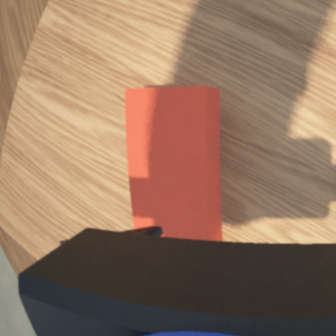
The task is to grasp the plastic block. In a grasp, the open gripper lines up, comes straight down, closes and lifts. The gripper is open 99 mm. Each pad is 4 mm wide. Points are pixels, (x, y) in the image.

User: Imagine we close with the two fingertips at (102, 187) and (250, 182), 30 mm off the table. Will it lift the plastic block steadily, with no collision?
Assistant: Yes.
